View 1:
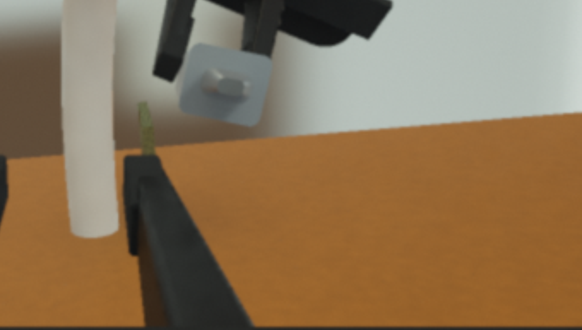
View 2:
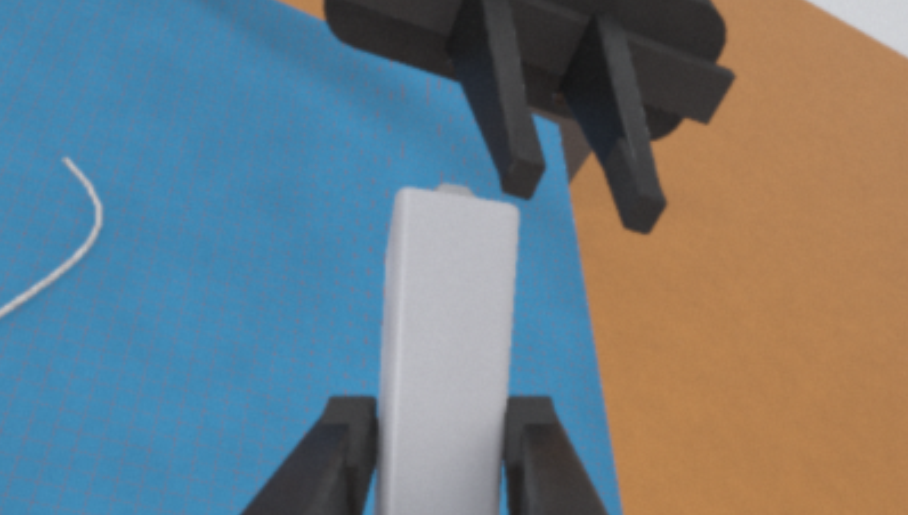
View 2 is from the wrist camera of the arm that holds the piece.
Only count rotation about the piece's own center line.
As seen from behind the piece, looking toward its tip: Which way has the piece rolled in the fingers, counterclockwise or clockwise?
Clockwise
